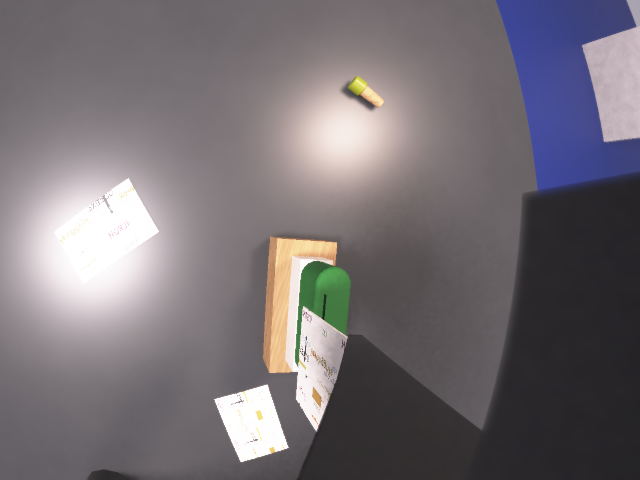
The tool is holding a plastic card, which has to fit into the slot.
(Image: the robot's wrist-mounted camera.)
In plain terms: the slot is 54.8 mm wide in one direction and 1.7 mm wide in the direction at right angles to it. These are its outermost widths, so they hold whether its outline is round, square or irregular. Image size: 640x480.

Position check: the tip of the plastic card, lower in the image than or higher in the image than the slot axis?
Higher
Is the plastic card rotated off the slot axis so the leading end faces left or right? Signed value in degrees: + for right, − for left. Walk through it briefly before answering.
Leading end at (299, 354)
30 mm back along its center line: (317, 376)
If it were straight, that would be at (317, 378)
The difference has a component of 0.1 px right
At about 2.1 px/mm, that's 0.1 / 2.1 = 0.0 mm
Its back end leans asin(0.0 / 30) = 0° that way
Answer: 0
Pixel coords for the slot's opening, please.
(321, 334)
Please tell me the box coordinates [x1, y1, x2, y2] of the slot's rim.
[317, 295, 326, 370]
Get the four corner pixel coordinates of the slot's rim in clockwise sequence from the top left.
(324, 295), (326, 295), (319, 370), (317, 370)
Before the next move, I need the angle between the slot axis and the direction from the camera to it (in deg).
27 deg
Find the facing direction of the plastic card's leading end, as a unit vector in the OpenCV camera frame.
[-0.33, -0.02, 0.94]
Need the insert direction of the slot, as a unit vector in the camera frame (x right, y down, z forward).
[-0.33, -0.06, 0.94]
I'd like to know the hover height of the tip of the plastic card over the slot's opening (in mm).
36.5 mm
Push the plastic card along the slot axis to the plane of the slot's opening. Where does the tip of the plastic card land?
(284, 333)
